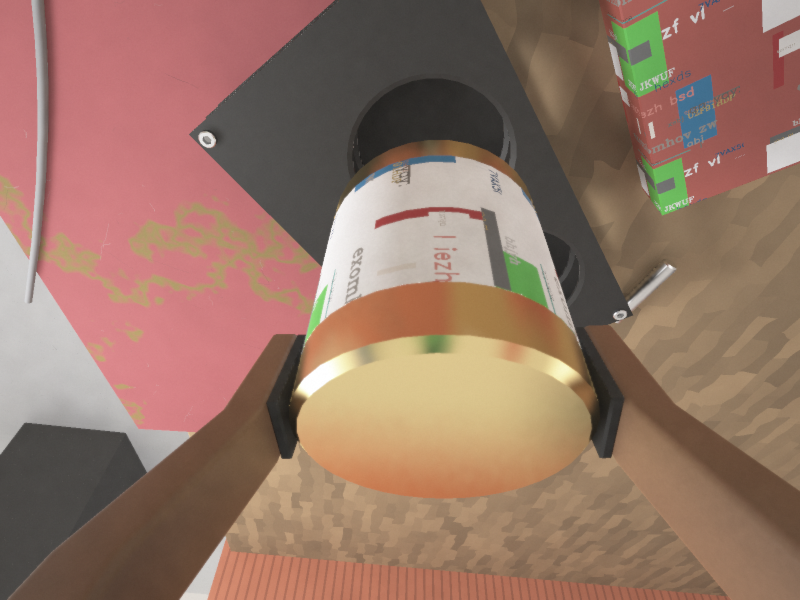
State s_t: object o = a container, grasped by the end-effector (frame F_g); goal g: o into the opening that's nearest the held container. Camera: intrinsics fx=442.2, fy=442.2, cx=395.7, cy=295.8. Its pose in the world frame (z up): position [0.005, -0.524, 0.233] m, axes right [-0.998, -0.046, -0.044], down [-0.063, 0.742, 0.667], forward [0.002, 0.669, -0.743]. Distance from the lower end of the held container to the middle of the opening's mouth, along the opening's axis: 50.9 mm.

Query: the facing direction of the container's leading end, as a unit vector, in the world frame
[0.01, -0.05, -1.00]
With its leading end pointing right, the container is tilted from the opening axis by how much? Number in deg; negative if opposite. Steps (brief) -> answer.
Leading end at [433, 230]
50 mm back along its center line: [437, 358]
If it were straight, that would be at [437, 352]
The difference has a component of 0.1 px right
At about 4.36 px/mm, that's 0.1 / 4.36 = 0.0 mm
Its rear end leans asin(0.0 / 50) = 0° that way
Final answer: 0
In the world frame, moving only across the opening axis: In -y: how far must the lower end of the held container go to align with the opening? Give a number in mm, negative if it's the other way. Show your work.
Move right ≈ -0.1 mm, along [-0.99, -0.13, 0.00]
Move away from the camera ≈ 1.9 mm, along [-0.13, 0.99, 0.00]
y: -0.1 × -0.13 + 1.9 × 0.99 = 1.9 mm
Final answer: -1.9
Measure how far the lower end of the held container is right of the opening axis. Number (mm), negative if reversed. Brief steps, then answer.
Leading end at [433, 230], opening at [430, 163]
Gap along the axis ≈ 50.9 mm
Pushed straight in, it lands at [430, 159]
Its miss has a component of 0.2 px right
Scale that way ≈ 2.51 px/mm
Offset = 0.2 / 2.51 = 0.1 mm
Final answer: 0.1
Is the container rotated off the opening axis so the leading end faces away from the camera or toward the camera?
Toward
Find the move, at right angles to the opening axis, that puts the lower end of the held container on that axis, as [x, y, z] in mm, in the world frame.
[-0.1, 1.9, 0.0]
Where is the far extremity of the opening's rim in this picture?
[432, 230]
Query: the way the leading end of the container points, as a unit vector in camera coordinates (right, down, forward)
[0.04, -0.70, 0.71]
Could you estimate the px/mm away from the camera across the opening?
2.4
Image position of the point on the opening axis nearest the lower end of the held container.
[433, 235]
